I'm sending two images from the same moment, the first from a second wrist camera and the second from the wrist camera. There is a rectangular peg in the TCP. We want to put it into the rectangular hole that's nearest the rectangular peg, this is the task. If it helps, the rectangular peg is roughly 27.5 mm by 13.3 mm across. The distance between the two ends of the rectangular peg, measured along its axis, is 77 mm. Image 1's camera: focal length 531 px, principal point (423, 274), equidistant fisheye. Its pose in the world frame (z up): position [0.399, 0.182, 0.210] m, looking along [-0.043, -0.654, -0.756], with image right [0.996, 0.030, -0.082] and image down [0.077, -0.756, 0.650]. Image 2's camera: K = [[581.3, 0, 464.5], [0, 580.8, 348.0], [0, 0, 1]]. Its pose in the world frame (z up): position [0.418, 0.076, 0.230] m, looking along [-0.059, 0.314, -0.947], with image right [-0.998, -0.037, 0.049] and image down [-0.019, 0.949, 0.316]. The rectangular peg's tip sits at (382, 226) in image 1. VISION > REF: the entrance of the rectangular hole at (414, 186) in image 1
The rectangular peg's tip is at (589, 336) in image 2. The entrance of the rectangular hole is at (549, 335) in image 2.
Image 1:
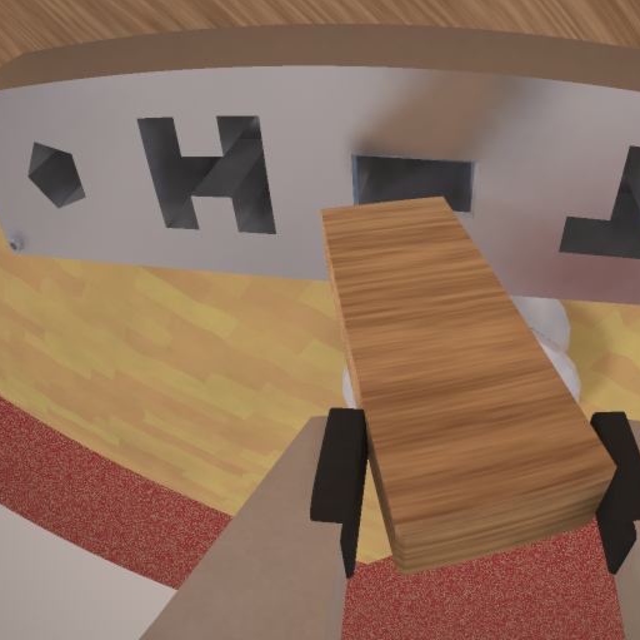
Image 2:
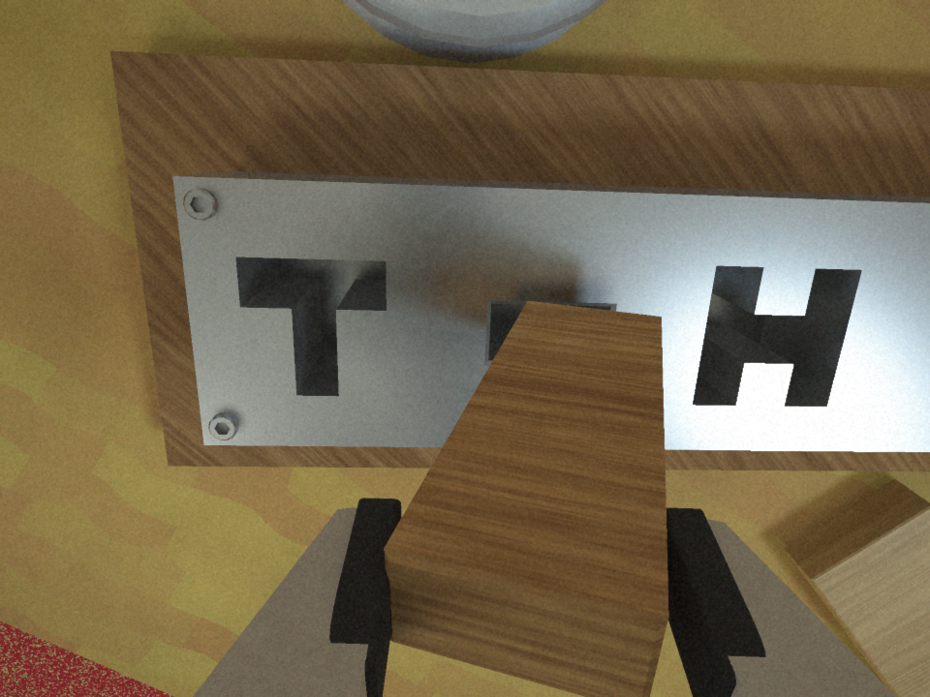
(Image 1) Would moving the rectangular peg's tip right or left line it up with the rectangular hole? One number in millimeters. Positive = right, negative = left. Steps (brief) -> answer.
Tip at (382, 226), rectangular hole at (414, 186)
Gap along the axis ≈ 12.4 mm
Pushed straight in, it lands at (390, 197)
Its miss has a component of 21.2 px left
Scale that way ≈ 4.1 px/mm
Offset = 21.2 / 4.1 = 5.2 mm
Final answer: 5.2

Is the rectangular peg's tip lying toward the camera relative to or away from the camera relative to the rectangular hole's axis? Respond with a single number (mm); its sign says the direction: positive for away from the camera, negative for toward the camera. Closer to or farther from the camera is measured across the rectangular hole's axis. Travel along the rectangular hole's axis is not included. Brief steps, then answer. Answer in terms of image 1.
Image 1: tip at (382, 226), rectangular hole at (414, 186)
Image 2: tip at (589, 336), rectangular hole at (549, 335)
Let g be the gap along the axis, d the offset away from image 1's camera, and s the offset to the right in image 1
s ≈ -5.2 mm
In image 1 it looks 10.3 mm out along the axis: 0.53 g + 0.85 d + 0.03 s = 10.3
In image 2 it looks 4.7 mm out along the axis: 0.35 g - 0.66 d - 0.67 s = 4.7
Solving: g = 12.3 mm, d = 4.7 mm
Final answer: 4.7

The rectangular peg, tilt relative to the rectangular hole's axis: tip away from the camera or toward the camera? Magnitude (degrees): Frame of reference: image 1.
away, 11°
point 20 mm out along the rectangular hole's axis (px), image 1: (405, 235)
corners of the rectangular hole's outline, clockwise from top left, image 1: (355, 157), (475, 165), (470, 214), (357, 206)
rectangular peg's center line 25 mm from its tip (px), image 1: (408, 289)
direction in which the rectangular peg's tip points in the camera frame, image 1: [-0.25, -0.54, 0.80]
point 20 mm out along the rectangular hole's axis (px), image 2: (568, 364)
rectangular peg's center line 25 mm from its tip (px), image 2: (575, 390)
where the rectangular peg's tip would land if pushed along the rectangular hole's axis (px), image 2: (576, 320)

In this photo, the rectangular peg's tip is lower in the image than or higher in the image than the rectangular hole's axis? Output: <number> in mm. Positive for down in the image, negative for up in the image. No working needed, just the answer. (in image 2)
-3.5

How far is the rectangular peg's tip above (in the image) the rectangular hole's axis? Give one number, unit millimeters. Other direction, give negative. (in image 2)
3.5
